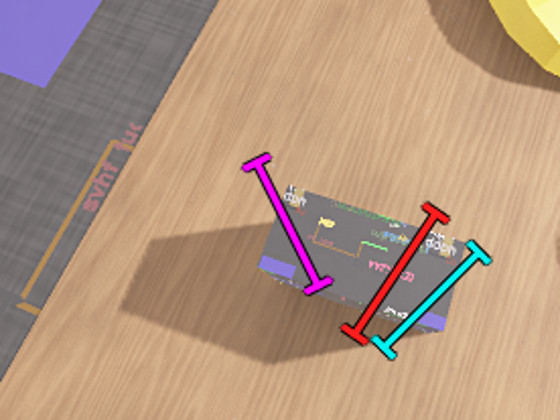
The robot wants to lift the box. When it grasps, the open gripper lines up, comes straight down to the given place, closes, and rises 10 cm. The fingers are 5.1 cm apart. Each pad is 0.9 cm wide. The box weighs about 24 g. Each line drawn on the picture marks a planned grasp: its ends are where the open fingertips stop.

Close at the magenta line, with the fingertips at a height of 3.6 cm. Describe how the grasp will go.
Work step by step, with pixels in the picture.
Open fingertips: (256, 162) and (318, 285)
Way in: a finger hits the box at (333, 286).
Answer: A finger hits the box on the way in.
